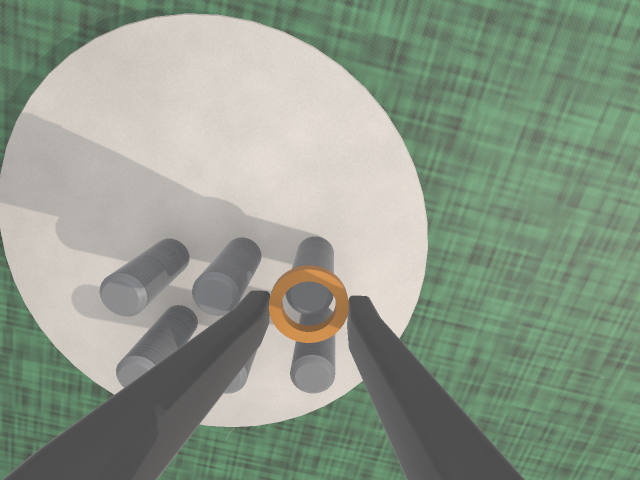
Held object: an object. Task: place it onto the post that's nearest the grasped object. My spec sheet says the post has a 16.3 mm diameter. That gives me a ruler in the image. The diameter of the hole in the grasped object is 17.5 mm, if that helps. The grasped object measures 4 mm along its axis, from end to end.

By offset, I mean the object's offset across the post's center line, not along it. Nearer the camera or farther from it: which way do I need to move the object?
Nearer the camera.
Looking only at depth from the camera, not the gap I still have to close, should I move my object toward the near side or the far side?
Toward the near side.
